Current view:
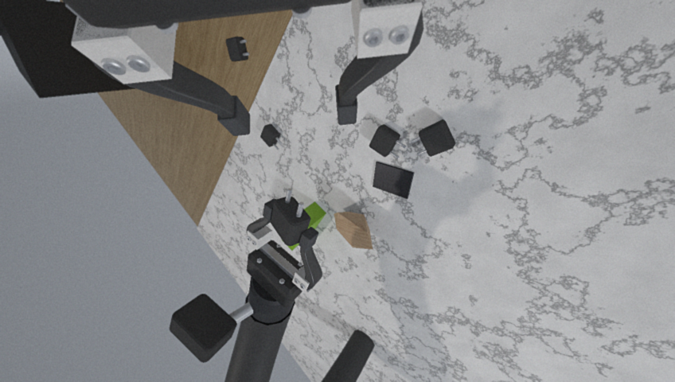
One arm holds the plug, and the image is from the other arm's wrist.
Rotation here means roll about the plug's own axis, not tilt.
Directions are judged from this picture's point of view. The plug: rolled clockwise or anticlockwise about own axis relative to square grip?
Clockwise
